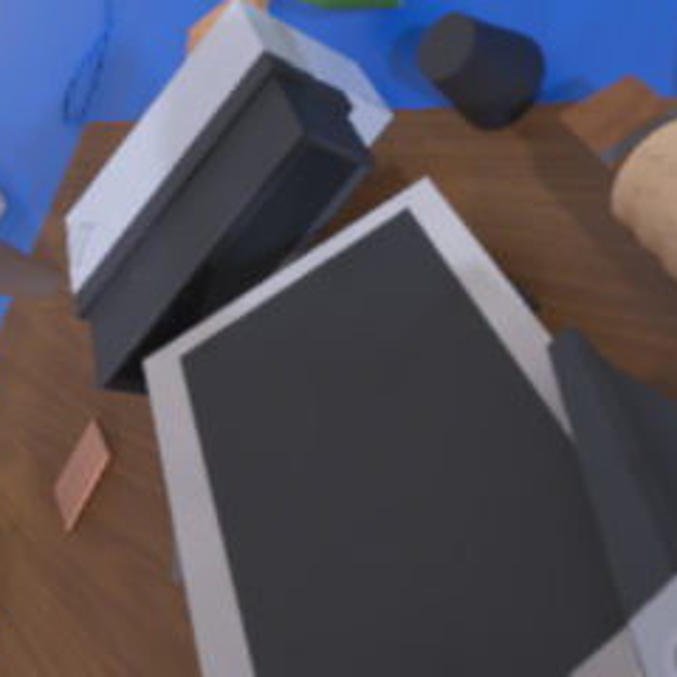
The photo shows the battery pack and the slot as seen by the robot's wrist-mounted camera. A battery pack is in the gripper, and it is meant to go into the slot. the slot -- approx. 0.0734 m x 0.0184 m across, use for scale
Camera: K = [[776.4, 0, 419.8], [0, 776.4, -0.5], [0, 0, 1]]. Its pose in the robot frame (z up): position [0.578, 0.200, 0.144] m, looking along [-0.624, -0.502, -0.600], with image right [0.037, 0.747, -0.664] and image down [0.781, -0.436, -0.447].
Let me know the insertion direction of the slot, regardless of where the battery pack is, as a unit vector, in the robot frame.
[-0.85, -0.52, 0.00]
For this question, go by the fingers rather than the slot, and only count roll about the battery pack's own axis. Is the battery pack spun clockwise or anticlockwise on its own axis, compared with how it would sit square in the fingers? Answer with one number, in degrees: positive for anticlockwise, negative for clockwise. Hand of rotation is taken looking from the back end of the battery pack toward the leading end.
-17
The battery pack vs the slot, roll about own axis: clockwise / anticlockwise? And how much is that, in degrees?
28 degrees clockwise
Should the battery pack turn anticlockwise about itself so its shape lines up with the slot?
yes
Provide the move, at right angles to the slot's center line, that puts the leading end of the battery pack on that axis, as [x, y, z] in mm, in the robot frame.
[7.3, -11.9, 2.3]
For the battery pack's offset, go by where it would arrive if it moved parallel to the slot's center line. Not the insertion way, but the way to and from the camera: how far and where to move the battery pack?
6.8 mm farther from the camera
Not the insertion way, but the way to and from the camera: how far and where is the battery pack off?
6.8 mm too close to the camera
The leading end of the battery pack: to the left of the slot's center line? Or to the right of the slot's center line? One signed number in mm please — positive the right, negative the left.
12.4
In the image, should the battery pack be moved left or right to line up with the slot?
Left
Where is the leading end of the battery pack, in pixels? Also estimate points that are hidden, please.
(303, 281)
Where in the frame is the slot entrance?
(240, 275)
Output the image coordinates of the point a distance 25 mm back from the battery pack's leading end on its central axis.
(343, 369)
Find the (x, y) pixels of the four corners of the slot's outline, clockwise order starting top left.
(304, 143), (362, 169), (181, 394), (115, 382)
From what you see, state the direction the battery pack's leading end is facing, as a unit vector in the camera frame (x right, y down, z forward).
[-0.43, -0.38, 0.82]
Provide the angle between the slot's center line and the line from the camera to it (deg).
47
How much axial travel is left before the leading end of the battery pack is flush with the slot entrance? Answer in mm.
15.6 mm
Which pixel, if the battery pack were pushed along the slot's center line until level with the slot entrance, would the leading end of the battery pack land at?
(283, 233)
